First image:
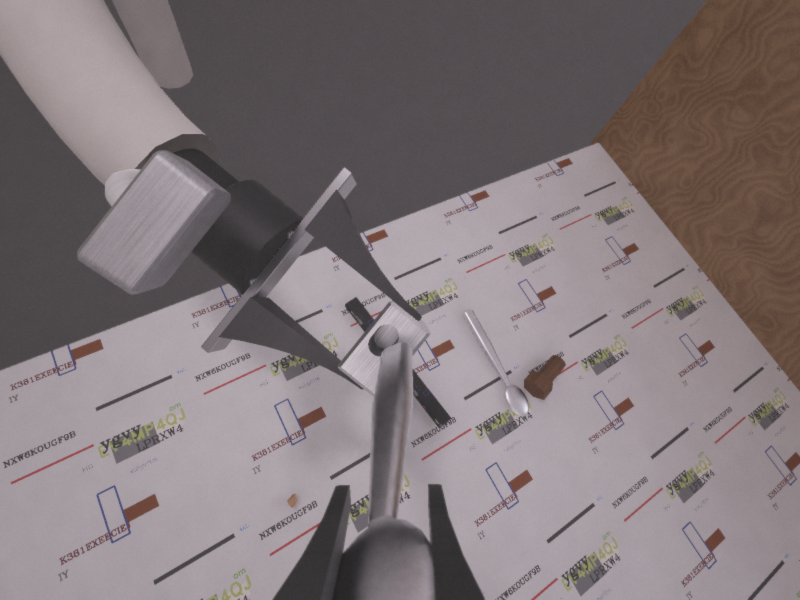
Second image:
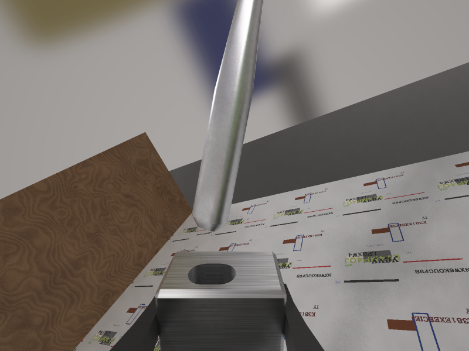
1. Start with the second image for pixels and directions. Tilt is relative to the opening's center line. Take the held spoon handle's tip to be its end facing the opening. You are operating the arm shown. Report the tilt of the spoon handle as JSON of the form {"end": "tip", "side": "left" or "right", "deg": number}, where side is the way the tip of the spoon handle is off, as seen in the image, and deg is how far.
{"end": "tip", "side": "left", "deg": 12}
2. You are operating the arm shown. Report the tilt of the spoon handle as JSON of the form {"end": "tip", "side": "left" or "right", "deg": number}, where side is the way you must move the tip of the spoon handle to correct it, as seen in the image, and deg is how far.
{"end": "tip", "side": "right", "deg": 12}
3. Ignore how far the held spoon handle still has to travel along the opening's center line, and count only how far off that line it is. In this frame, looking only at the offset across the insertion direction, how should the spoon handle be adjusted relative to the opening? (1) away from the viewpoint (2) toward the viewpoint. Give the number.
2
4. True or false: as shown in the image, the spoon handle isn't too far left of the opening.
False
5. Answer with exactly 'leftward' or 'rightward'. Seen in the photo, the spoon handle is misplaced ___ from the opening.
leftward
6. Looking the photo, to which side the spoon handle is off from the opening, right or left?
Left
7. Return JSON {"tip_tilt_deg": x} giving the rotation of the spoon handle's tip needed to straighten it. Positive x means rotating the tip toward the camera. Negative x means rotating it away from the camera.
{"tip_tilt_deg": -8}
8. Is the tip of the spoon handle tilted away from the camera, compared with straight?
No
